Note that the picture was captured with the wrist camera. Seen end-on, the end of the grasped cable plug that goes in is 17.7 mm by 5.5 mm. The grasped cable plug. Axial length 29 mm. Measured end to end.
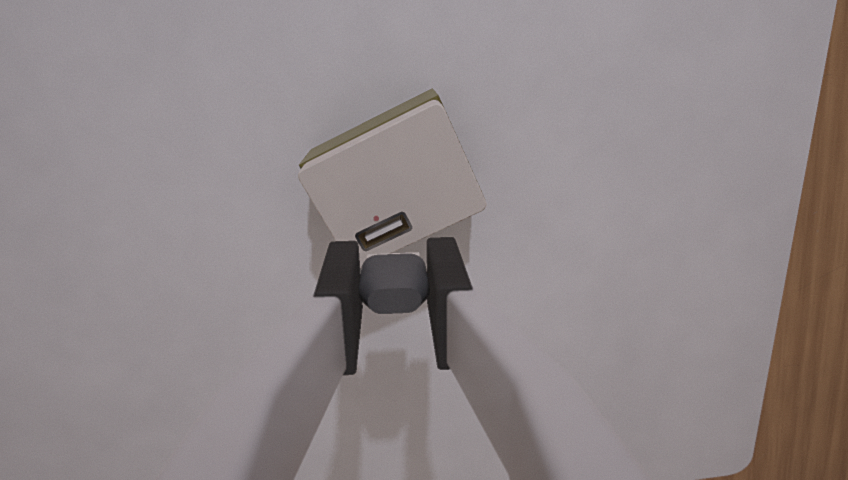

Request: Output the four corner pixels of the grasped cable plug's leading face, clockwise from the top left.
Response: (367, 253), (419, 251), (419, 266), (368, 268)
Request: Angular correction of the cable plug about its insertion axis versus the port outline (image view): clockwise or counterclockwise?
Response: counterclockwise
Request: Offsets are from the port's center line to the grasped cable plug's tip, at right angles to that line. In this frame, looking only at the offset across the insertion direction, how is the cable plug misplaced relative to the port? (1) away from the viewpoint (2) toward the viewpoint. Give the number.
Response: 1
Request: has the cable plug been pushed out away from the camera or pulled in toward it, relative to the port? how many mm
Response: pushed out away from the camera, 5.8 mm
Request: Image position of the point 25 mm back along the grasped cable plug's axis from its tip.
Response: (394, 295)
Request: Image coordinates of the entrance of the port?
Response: (383, 231)
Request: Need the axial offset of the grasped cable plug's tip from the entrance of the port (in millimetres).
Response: 11.8 mm
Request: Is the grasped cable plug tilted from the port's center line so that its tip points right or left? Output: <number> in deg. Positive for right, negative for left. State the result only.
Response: -0.7
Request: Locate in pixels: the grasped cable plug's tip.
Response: (393, 260)
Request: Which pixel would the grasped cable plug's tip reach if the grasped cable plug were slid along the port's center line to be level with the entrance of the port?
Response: (393, 246)
